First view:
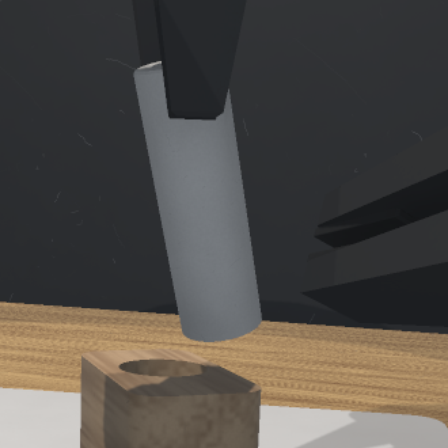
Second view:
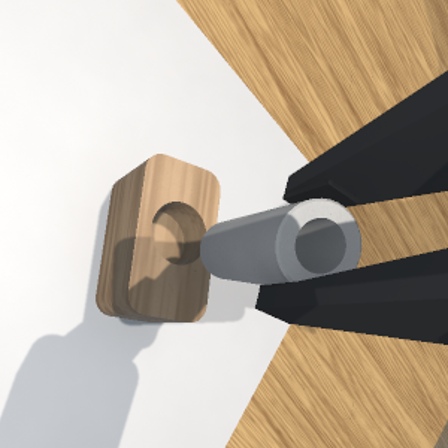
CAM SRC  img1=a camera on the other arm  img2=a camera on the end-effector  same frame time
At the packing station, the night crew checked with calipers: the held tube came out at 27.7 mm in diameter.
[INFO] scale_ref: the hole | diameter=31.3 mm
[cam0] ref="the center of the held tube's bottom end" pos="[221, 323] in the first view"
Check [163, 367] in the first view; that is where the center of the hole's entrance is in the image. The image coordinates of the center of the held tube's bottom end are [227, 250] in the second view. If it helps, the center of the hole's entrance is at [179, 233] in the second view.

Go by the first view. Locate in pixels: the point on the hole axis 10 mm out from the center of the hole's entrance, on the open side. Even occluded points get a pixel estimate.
[164, 339]
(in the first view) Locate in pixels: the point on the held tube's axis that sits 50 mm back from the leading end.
[198, 182]
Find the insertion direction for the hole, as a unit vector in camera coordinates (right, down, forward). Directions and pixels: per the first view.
[-0.03, 0.99, 0.17]
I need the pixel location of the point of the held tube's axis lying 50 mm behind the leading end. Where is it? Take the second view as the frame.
[269, 248]
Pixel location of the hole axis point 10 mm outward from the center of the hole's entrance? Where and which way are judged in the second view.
[190, 229]
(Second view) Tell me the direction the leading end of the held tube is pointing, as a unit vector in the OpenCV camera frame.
[-0.21, -0.09, 0.97]
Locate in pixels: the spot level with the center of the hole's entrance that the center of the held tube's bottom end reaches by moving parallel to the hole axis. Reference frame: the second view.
[209, 254]
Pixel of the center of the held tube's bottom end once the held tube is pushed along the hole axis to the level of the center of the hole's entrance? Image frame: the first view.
[219, 369]
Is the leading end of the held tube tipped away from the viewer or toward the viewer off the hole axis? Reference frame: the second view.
away
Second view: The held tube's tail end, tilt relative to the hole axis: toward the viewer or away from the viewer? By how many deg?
toward, 19.4 deg
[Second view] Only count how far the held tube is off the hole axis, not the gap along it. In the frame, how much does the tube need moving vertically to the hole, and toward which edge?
14 mm, toward the top edge
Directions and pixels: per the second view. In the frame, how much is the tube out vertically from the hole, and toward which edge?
14 mm, toward the bottom edge
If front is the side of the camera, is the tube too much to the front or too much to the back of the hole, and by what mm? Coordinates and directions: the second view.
Too much to the back, 14 mm.
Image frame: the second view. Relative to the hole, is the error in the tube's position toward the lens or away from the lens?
Away from the lens
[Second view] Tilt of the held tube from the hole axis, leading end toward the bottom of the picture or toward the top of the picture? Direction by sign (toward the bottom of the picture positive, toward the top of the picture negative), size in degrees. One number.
-2.1
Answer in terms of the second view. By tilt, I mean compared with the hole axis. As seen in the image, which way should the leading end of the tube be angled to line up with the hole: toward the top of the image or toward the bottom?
bottom
